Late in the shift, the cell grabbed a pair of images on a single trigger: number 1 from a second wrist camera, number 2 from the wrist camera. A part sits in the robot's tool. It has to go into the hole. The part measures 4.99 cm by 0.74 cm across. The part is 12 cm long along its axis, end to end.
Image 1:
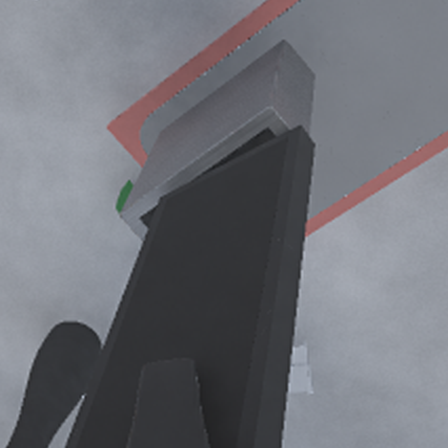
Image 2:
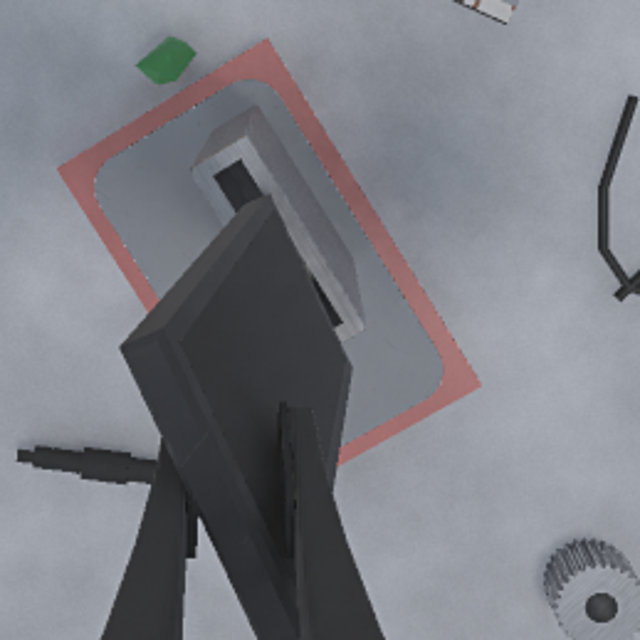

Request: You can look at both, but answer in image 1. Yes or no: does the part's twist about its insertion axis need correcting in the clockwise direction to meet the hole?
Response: No
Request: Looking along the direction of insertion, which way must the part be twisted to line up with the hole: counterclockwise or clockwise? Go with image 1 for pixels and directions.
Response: counterclockwise
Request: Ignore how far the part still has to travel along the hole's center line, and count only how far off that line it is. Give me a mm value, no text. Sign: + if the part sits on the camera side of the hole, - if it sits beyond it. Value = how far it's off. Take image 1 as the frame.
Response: 8.4
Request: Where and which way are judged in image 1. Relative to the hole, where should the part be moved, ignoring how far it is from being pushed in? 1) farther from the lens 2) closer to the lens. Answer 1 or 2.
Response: 1
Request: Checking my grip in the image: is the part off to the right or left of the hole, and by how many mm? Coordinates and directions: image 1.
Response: Right, 5.9 mm
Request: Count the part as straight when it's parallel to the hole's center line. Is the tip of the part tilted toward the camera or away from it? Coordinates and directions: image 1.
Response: toward
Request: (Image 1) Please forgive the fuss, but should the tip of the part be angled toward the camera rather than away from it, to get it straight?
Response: No
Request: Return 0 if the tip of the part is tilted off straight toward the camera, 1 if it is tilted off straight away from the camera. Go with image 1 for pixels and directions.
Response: 0
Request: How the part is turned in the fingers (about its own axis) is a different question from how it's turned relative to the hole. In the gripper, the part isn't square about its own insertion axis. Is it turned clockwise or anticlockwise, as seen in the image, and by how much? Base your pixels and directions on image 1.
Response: anticlockwise, 25.8°
